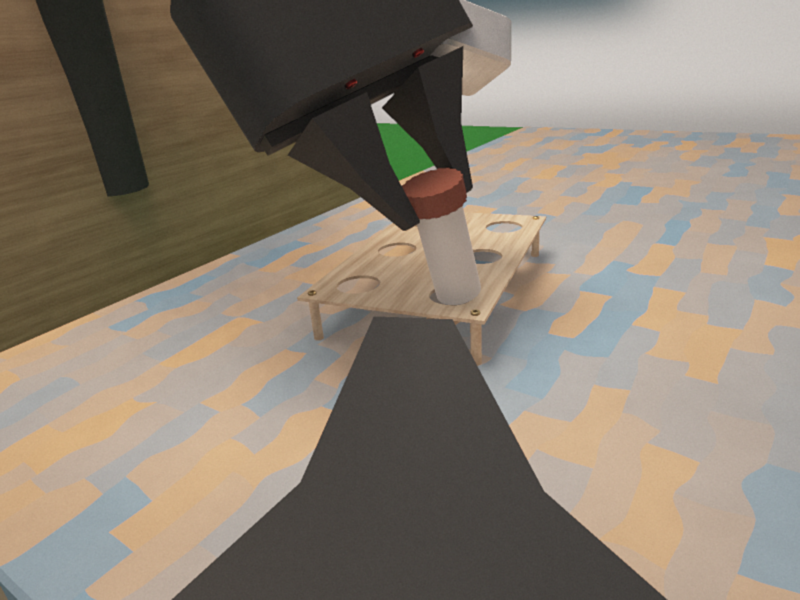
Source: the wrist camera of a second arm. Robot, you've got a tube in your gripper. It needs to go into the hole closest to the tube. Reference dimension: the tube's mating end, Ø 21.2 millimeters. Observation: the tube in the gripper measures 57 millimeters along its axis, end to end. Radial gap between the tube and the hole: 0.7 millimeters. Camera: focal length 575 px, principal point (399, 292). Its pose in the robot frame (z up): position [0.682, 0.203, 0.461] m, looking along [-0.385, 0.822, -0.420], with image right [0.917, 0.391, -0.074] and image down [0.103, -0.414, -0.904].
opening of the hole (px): (452, 294)

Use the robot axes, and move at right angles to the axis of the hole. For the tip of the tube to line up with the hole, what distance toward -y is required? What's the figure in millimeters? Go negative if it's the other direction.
-2.5

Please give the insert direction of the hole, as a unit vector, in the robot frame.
[0.00, 0.00, -1.00]
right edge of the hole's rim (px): (476, 293)
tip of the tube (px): (459, 292)

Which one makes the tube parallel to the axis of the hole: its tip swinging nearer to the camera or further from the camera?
nearer

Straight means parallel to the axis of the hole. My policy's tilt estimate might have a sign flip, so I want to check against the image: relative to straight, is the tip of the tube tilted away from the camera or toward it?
The tip is tilted away from the camera.

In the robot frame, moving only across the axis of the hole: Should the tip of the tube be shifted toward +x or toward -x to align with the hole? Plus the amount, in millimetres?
4.2 mm -x
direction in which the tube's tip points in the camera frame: [0.26, 0.80, 0.54]
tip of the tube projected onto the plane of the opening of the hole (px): (459, 297)

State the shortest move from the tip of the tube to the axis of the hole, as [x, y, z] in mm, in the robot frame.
[-4.2, 2.5, 0.0]

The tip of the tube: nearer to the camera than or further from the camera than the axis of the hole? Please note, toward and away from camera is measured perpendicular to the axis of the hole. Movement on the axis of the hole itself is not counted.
nearer

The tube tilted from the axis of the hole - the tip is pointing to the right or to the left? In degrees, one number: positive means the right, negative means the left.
10

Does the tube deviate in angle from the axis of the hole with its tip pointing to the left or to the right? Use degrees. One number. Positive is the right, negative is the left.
10

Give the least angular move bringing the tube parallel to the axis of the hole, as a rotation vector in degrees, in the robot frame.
[-12, 7, 0]
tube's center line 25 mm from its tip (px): (447, 248)
